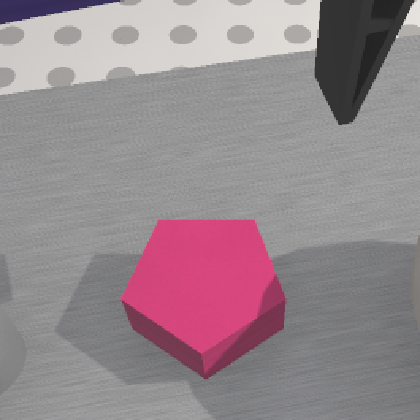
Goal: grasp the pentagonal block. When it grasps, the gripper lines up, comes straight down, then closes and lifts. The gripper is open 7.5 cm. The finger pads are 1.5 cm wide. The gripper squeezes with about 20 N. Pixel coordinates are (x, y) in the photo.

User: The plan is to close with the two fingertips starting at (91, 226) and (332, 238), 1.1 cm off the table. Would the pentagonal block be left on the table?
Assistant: No
